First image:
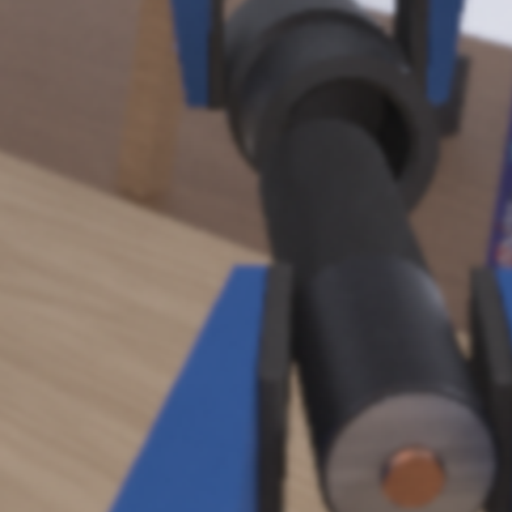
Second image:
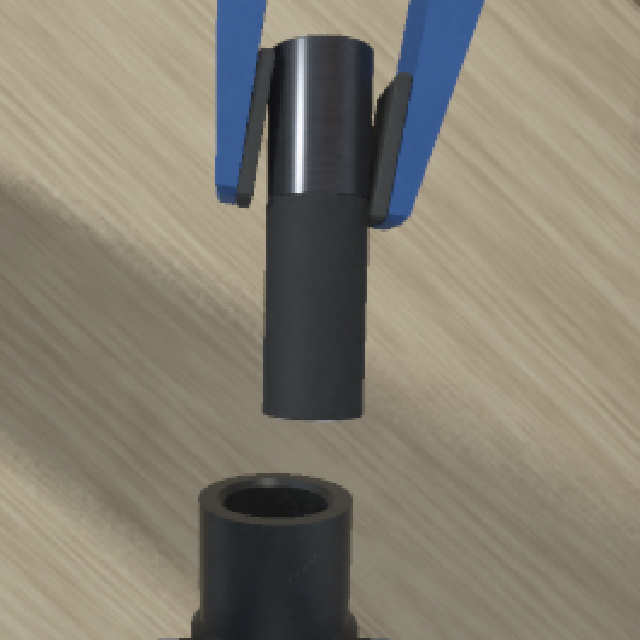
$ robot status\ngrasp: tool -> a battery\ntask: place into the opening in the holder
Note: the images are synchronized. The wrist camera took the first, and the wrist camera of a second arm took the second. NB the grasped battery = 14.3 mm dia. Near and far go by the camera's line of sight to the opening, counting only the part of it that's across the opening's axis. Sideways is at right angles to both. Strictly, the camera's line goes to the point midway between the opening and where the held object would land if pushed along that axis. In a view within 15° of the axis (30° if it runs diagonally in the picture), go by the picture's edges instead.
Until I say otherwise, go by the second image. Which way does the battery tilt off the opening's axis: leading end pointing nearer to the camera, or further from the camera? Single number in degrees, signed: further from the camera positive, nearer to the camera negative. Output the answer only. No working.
-8

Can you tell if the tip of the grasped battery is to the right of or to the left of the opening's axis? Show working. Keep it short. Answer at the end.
Leading end at [312, 416], opening at [275, 496]
Gap along the axis ≈ 12.4 mm
Pushed straight in, it lands at [310, 498]
Its miss has a component of 35.2 px to the right
Scale that way ≈ 6.81 px/mm
Offset = 35.2 / 6.81 = 5.2 mm
Answer: right

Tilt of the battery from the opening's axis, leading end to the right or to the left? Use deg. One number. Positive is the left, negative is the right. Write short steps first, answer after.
Leading end at [312, 416]
50 mm back along its center line: [321, 51]
If it were straight, that would be at [320, 37]
The difference has a component of 2.6 px to the right
At about 7.59 px/mm, that's 2.6 / 7.59 = 0.3 mm
Its tail end leans asin(0.3 / 50) = 0° that way
Answer: 0

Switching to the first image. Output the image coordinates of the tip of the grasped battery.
[321, 178]

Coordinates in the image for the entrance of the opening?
[348, 148]

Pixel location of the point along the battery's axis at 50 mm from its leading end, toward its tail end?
[411, 471]

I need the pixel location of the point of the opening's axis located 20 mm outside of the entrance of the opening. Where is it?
[381, 204]

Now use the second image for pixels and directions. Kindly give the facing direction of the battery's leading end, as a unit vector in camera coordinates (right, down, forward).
[-0.02, 0.99, 0.11]

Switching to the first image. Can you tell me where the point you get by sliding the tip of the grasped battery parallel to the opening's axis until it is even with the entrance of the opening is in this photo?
[305, 145]

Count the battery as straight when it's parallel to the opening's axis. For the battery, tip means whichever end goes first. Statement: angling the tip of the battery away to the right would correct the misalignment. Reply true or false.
false

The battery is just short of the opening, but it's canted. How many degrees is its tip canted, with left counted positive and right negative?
-4°

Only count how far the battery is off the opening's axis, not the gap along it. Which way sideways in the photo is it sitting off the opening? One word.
left

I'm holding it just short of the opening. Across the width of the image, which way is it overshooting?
To the left.
